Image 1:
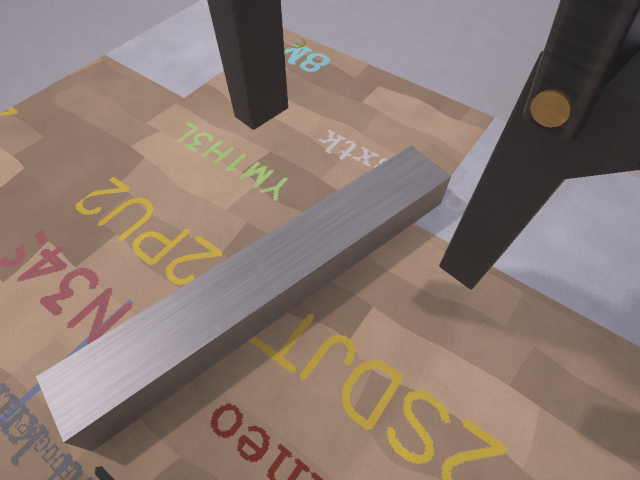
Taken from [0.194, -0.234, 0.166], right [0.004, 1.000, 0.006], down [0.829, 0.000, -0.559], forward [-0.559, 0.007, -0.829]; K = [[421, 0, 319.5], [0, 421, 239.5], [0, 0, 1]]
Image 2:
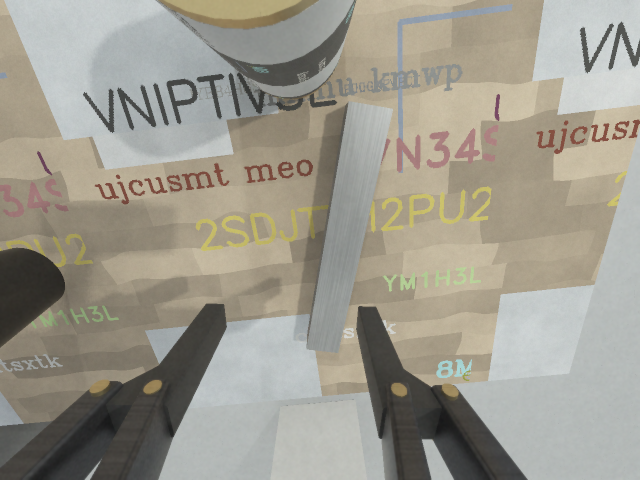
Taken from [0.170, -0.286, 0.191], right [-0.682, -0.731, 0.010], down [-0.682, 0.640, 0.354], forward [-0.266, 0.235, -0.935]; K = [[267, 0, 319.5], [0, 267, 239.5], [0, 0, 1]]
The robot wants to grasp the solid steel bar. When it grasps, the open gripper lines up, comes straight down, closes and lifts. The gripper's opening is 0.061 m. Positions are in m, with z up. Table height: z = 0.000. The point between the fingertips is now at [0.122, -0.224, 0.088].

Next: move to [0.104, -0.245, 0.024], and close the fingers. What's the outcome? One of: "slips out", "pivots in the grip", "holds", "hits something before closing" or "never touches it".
never touches it

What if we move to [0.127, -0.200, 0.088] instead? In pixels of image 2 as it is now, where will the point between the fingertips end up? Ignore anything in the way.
[248, 339]

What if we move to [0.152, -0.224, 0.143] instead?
[183, 386]

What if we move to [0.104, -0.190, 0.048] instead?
[279, 326]

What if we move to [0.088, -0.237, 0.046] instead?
[349, 297]
